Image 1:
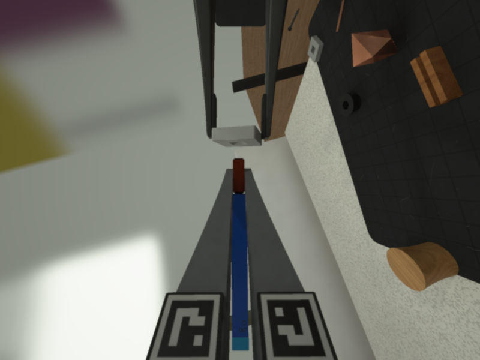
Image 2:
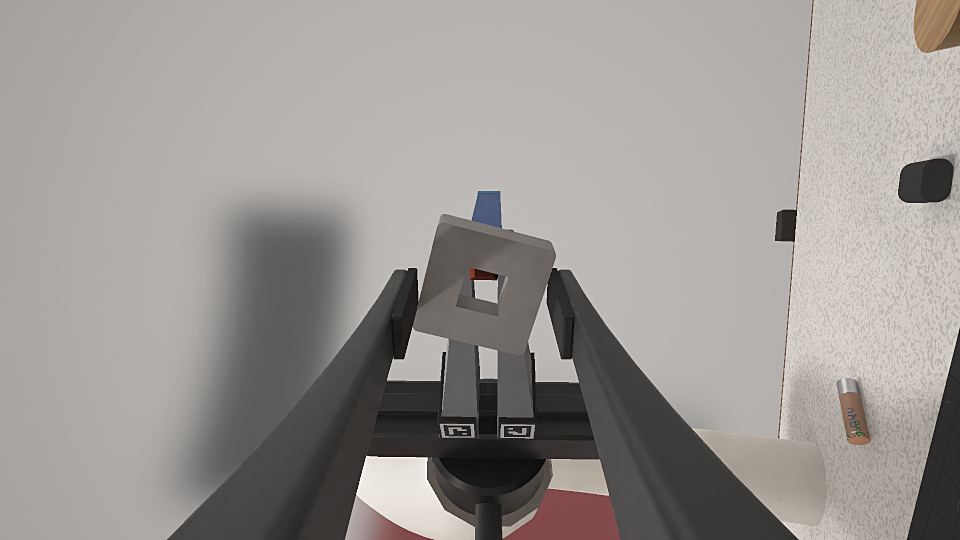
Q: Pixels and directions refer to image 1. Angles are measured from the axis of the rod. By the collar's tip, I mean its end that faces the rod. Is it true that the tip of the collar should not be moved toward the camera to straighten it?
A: No
